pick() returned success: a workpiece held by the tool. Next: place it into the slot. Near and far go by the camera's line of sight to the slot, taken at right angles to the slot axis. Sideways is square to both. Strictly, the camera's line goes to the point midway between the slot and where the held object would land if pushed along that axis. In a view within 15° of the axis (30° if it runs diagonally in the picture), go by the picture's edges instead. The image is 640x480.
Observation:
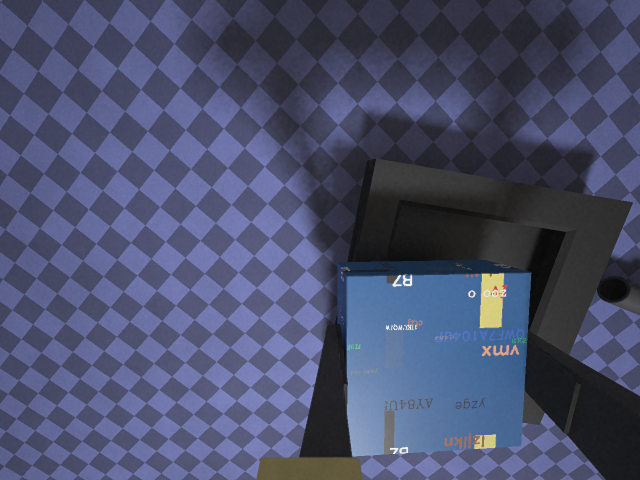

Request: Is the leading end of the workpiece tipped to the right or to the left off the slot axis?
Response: Left
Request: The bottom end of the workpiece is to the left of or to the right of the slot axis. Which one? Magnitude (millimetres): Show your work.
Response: Leading end at (411, 334), slot at (463, 298)
Gap along the axis ≈ 6.4 mm
Pushed straight in, it lands at (406, 325)
Its miss has a component of 61.9 px to the left
Scale that way ≈ 2.43 px/mm
Offset = 61.9 / 2.43 = 25.5 mm
=> 25.5 mm left
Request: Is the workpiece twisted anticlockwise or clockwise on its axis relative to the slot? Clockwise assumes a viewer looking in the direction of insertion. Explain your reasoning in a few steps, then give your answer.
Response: Across its leading end, its midline runs from (337, 336) to (482, 331)
Matched to the slot, that would run from (338, 324) to (480, 343)
So it's rolled about 9° anticlockwise
=> Anticlockwise
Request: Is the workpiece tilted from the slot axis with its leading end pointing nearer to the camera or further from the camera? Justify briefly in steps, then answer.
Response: If it were straight, the workpiece would be seen about 37° from end-on
It's seen about 33° from end-on
Its tail end leans 37 - 33 = 4° nearer to the camera, so its leading end points further from the camera
=> Further
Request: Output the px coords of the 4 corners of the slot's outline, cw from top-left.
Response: (403, 205), (570, 233), (515, 378), (367, 356)
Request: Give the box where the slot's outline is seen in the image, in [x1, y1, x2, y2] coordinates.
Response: [367, 205, 570, 378]
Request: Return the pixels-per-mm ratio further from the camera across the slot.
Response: 2.2
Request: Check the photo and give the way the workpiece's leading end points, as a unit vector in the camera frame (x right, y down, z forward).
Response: [-0.06, -0.08, 0.99]
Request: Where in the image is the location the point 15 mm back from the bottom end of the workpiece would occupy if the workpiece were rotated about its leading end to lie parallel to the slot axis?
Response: (425, 359)
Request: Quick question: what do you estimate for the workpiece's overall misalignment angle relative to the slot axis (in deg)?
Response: 9
